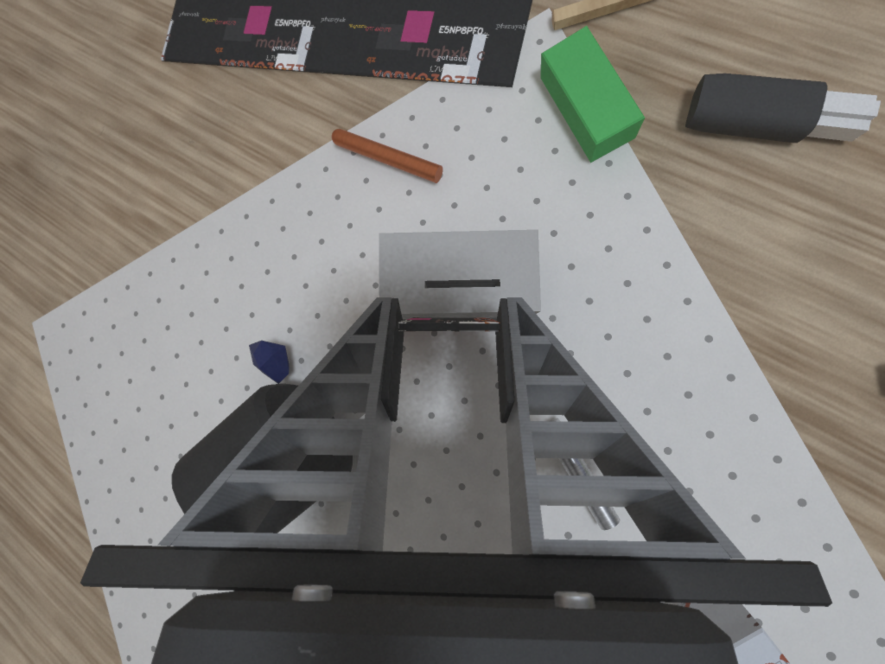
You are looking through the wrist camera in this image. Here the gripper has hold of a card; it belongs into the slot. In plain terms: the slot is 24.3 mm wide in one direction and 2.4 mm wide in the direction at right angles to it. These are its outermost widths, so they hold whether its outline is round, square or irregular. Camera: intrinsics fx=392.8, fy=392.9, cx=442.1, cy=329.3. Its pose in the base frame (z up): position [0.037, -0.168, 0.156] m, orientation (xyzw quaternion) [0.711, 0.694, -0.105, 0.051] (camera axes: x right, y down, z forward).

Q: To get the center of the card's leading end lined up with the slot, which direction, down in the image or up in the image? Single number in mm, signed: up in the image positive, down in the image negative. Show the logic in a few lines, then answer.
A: Leading end at (450, 320), slot at (462, 283)
Gap along the axis ≈ 1.5 mm
Pushed straight in, it lands at (450, 321)
Its miss has a component of 37.6 px down in the image
Scale that way ≈ 3.08 px/mm
Offset = 37.6 / 3.08 = 12.2 mm
So: 12.2
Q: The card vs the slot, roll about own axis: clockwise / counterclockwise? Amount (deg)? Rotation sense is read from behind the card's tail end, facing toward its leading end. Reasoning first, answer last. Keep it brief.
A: Across its leading end, its midline runs from (413, 320) to (488, 321)
Matched to the slot, that would run from (413, 321) to (488, 320)
So it's rolled about 1° clockwise
So: clockwise, 1°
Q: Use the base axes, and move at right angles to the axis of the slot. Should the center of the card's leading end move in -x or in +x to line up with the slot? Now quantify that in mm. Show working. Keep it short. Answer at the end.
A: Move right ≈ 3.7 mm, along [0.02, 0.98, -0.20]
Move down in the image ≈ -12.2 mm, along [1.00, -0.02, 0.00]
x: 3.7 × 0.02 + -12.2 × 1.0 = -12.1 mm
So: -x, 12.1 mm
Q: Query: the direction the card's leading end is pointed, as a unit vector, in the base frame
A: [-0.15, -0.18, -0.97]
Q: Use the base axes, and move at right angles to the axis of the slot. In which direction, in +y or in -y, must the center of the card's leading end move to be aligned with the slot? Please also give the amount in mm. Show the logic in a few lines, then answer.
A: Move right ≈ 3.7 mm, along [0.02, 0.98, -0.20]
Move down in the image ≈ -12.2 mm, along [1.00, -0.02, 0.00]
y: 3.7 × 0.98 + -12.2 × -0.02 = 3.9 mm
So: +y, 3.9 mm
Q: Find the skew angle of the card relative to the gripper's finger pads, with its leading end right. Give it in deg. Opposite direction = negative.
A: 0
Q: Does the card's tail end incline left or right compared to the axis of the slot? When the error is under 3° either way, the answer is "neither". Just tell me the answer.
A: neither
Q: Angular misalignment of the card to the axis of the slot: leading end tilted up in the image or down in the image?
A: up
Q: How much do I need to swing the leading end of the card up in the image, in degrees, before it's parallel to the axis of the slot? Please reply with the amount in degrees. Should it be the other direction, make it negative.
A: -8
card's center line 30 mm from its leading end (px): (448, 326)
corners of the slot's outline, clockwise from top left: (424, 280), (500, 279), (500, 286), (424, 288)
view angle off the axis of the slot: 11°
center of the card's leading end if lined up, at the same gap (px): (462, 282)
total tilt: 8°
